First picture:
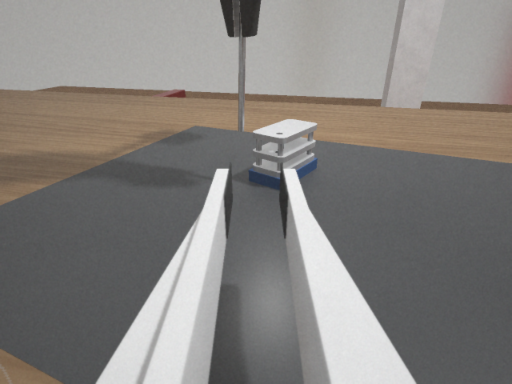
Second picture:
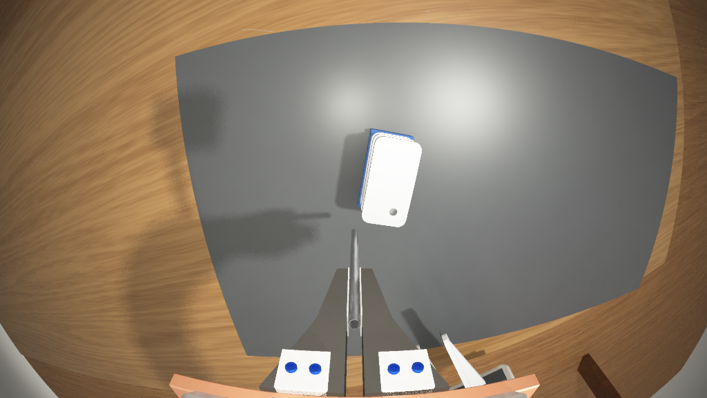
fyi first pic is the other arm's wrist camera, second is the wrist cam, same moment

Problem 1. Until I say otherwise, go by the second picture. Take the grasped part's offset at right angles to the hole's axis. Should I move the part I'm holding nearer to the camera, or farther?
I should move it nearer.
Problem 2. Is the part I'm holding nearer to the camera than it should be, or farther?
It's farther than it should be.
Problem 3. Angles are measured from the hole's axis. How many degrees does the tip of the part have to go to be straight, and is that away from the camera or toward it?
5°, toward the camera
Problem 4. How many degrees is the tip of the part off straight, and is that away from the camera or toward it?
5°, away from the camera
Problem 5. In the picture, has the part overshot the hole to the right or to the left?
It has overshot to the left.
